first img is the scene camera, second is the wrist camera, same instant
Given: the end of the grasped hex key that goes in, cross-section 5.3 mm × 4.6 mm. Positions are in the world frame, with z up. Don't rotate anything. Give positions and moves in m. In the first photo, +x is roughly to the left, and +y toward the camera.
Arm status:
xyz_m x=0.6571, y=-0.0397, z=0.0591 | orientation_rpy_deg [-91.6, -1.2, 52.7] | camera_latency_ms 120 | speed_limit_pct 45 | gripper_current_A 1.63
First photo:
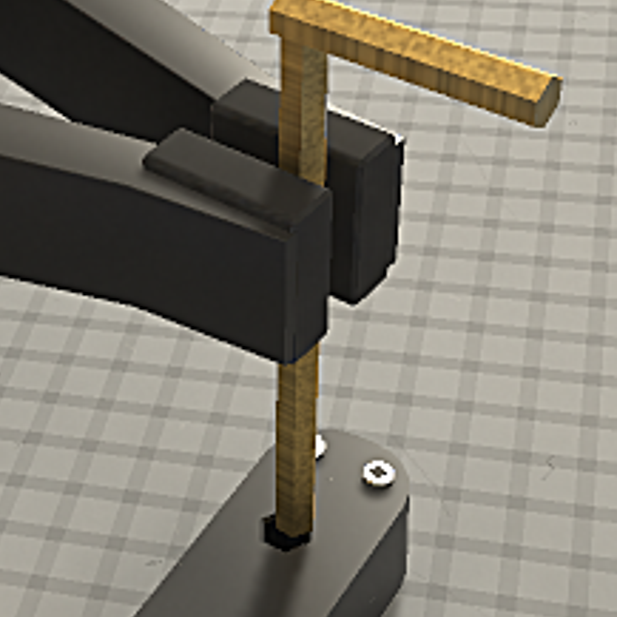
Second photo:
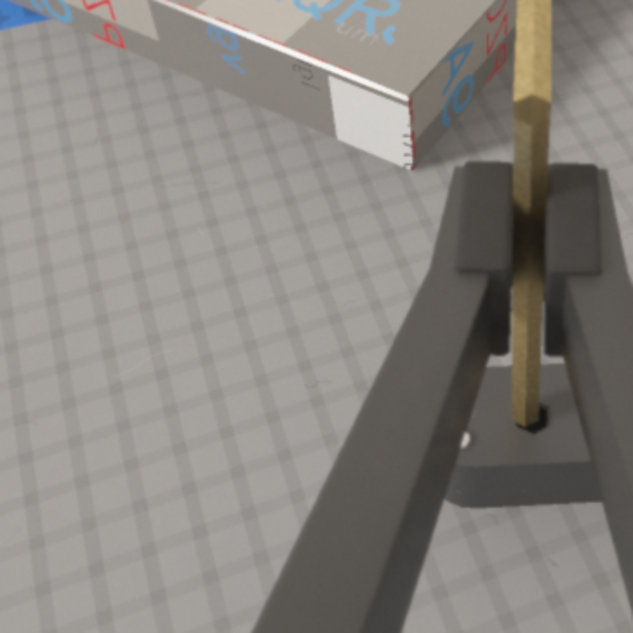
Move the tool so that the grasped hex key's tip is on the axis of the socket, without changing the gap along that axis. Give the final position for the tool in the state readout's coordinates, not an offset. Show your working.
Now at x=0.6571, y=-0.0397, z=0.0591
Move by x=0.0011, y=0.0010, z=0.0000
x: 0.6571 + 0.0011 = 0.6582
y: -0.0397 + 0.0010 = -0.0387
z: 0.0591 + 0.0000 = 0.0591
So: x=0.6582, y=-0.0387, z=0.0591
